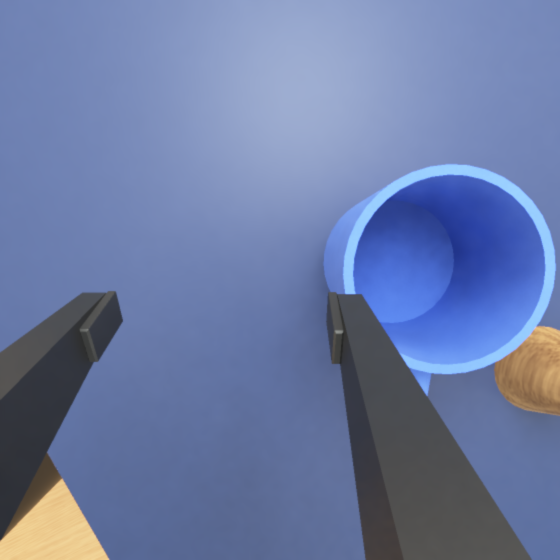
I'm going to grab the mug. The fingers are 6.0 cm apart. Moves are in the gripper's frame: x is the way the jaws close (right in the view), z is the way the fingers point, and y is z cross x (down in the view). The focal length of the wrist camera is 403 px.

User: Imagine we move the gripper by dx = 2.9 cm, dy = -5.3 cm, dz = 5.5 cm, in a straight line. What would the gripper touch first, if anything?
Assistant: Nothing

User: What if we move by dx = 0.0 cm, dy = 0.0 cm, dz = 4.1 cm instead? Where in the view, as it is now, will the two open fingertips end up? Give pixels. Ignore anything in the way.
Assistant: [159, 246] and [318, 246]

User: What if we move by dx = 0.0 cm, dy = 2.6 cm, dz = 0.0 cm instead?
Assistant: [137, 373] and [322, 375]
